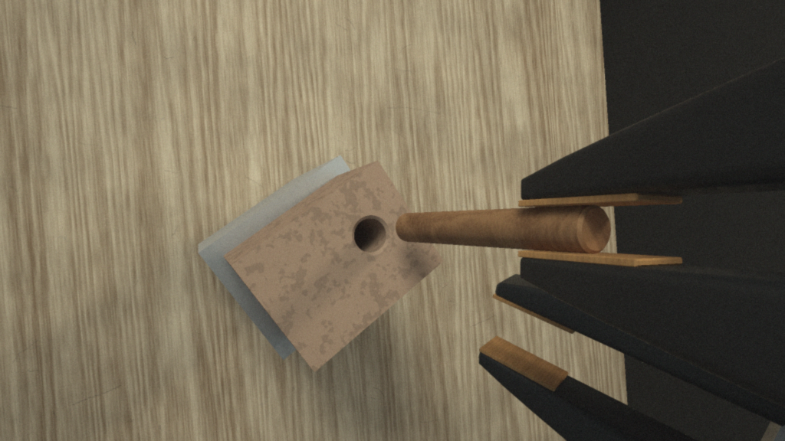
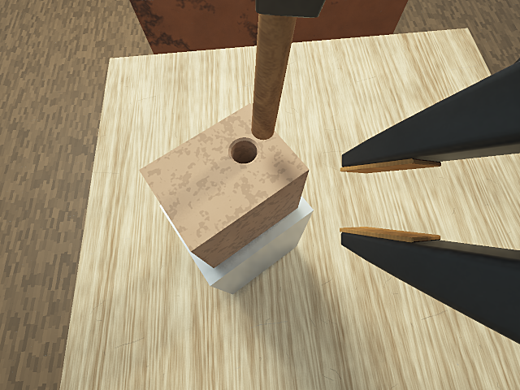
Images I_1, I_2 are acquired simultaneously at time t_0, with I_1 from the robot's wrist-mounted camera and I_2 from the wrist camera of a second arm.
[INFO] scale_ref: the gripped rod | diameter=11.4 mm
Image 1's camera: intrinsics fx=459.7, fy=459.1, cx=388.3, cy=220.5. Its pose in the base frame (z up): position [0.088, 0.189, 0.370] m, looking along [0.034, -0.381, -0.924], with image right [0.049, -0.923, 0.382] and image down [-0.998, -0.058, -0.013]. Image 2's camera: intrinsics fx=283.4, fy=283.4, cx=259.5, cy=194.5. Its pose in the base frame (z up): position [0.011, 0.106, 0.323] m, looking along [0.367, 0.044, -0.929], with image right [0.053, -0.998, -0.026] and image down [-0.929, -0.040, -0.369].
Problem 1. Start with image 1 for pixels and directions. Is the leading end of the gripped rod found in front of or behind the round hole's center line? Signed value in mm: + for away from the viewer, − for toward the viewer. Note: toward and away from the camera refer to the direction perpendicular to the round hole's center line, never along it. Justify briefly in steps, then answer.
Image 1: leading end at (407, 227), round hole at (371, 235)
Image 2: leading end at (262, 130), round hole at (243, 150)
Let g be the gap along the axis, d the offset away from image 1's camera, and s the offset downward in image 1
s ≈ -3.6 mm
In image 1 it looks 14.1 mm out along the axis: 0.35 g + 0.94 d + 0.03 s = 14.1
In image 2 it looks 8.3 mm out along the axis: 0.51 g - 0.15 d - 0.85 s = 8.3
Solving: g = 13.3 mm, d = 10.2 mm
=> 10.2

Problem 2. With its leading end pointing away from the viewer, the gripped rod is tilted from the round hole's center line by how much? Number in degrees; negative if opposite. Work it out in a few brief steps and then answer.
If it were straight, the gripped rod would be seen about 25° from end-on
It's seen about 30° from end-on
Its tail end leans 30 - 25 = 5° away from the viewer, so its leading end points toward the viewer
=> -5

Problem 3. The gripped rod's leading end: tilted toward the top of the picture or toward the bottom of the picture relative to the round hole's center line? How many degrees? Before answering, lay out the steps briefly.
Leading end at (407, 227)
50 mm back along its center line: (490, 228)
If it were straight, that would be at (477, 227)
The difference has a component of 0.6 px toward the bottom of the picture
At about 3.34 px/mm, that's 0.6 / 3.34 = 0.2 mm
Its tail end leans asin(0.2 / 50) = 0° that way
=> 0°
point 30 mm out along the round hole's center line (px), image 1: (400, 236)
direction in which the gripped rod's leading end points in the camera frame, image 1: [-0.47, 0.01, 0.88]
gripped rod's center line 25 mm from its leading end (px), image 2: (267, 96)
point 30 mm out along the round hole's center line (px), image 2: (238, 115)
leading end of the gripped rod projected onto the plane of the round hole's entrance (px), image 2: (263, 145)
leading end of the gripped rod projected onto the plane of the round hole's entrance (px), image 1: (394, 227)
